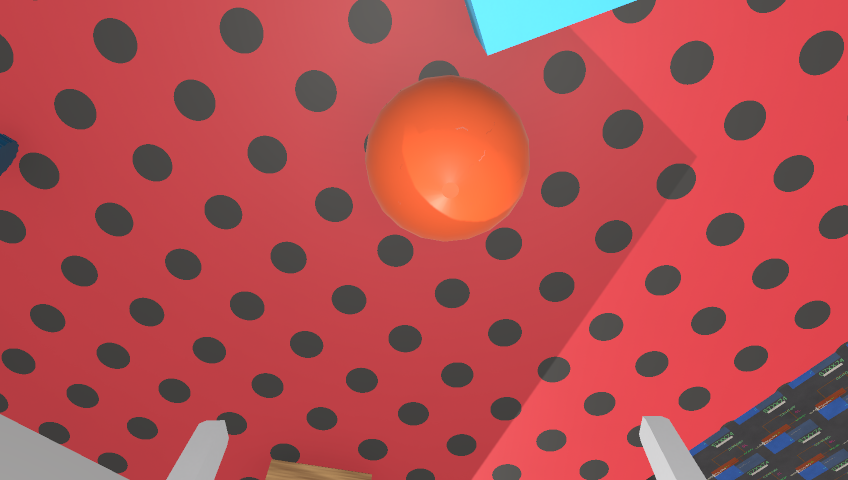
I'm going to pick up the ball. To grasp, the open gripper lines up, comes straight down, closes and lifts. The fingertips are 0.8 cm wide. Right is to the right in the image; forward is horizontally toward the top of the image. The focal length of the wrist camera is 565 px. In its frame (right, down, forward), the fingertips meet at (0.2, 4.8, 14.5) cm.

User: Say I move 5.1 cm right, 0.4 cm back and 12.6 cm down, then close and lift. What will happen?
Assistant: A finger hits the ball on the way in.

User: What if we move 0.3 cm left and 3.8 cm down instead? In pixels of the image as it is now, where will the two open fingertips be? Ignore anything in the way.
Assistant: (253, 339) and (589, 336)

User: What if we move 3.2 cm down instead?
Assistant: (259, 351) and (605, 347)
